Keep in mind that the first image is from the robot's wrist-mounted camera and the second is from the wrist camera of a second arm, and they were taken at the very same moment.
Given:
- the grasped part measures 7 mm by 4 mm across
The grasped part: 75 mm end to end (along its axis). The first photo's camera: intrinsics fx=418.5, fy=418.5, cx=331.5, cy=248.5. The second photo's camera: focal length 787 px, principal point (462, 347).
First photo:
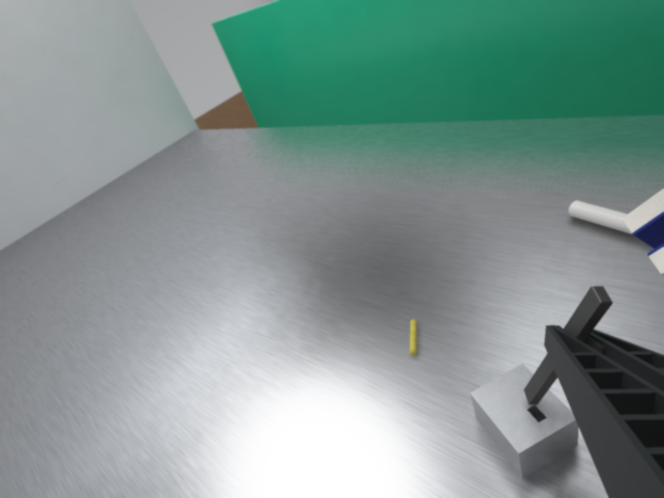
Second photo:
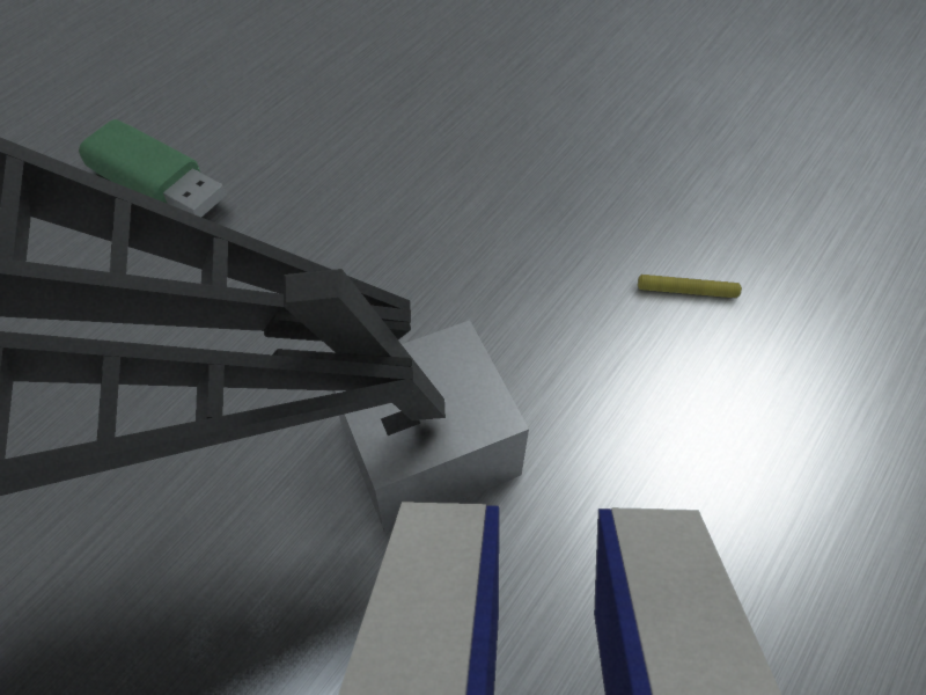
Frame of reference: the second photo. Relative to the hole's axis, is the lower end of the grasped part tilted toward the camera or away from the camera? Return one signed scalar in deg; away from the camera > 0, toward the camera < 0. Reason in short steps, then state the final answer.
Lower end at (428, 410)
50 mm back along its center line: (366, 344)
If it were straight, that would be at (418, 251)
The difference has a component of 75.9 px toward the camera
At about 5.32 px/mm, that's 75.9 / 5.32 = 14.3 mm
Its upper end leans asin(14.3 / 50) = 17° that way, so its lower end points away from the camera
=> 17

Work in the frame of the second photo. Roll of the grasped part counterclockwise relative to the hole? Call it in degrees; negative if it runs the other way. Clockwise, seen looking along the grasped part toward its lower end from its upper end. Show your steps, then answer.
Across its lower end, its midline runs from (411, 411) to (445, 408)
Matched to the hole, that would run from (413, 417) to (443, 402)
So it's rolled about 22° clockwise
=> -22

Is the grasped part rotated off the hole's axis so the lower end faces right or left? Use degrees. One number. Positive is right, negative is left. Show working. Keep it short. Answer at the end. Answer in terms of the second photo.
Lower end at (428, 410)
50 mm back along its center line: (366, 344)
If it were straight, that would be at (418, 251)
The difference has a component of 60.1 px left
At about 6.7 px/mm, that's 60.1 / 6.7 = 9.0 mm
Its upper end leans asin(9.0 / 50) = 10° that way, so its lower end points right
=> 10

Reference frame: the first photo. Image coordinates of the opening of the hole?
(536, 413)

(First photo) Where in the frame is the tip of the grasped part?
(530, 397)

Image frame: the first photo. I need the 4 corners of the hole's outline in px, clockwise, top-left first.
(526, 409), (534, 404), (547, 417), (538, 422)

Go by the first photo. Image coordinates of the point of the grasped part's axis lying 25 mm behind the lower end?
(549, 369)

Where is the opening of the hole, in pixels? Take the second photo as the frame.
(400, 421)

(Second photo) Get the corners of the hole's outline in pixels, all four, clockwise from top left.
(380, 418), (413, 406), (420, 423), (387, 436)

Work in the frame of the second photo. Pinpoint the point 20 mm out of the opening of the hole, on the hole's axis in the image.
(394, 370)

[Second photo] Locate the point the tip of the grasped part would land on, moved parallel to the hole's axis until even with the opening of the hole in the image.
(429, 418)

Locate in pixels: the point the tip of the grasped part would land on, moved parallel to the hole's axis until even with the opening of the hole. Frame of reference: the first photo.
(530, 401)
